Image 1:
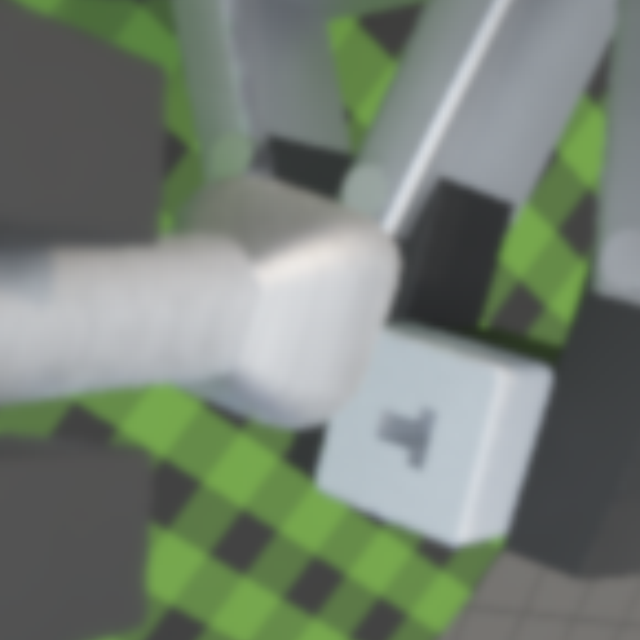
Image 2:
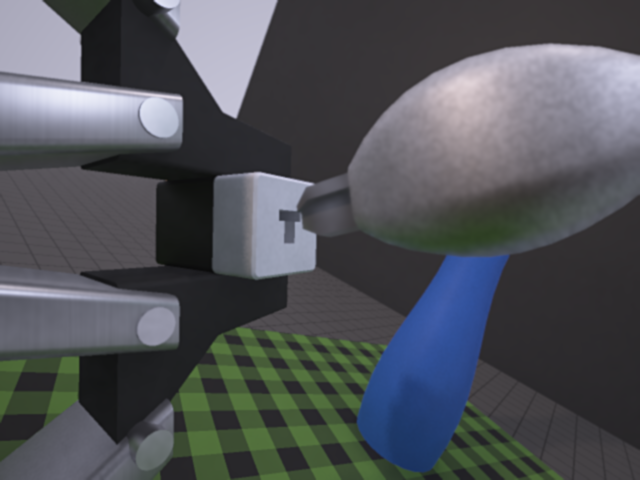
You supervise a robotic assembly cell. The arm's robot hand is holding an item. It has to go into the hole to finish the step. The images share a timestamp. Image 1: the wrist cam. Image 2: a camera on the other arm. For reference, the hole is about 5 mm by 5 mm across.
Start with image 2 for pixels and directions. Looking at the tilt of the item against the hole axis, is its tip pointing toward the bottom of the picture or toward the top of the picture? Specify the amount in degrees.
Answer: down, 13.0°

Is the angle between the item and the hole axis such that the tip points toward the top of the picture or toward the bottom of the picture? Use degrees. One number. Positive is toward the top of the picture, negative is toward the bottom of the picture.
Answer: -13.0

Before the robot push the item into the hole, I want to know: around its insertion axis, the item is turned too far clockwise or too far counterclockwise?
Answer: Too far clockwise

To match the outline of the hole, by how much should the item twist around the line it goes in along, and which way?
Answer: Anticlockwise, 5.2°.

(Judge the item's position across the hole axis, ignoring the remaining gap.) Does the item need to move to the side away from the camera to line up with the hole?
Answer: Yes
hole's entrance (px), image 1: (403, 431)
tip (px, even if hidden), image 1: (368, 292)
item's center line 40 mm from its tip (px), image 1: (80, 317)
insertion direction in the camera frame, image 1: [0.58, -0.02, 0.81]
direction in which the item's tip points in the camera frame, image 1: [0.39, -0.09, 0.92]
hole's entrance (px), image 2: (289, 227)
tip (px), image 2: (304, 218)
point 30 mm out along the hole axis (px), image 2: (520, 234)
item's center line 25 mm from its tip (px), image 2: (614, 132)
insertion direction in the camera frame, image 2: [-0.82, -0.04, 0.57]
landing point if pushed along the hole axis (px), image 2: (231, 217)
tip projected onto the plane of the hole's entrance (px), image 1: (447, 297)
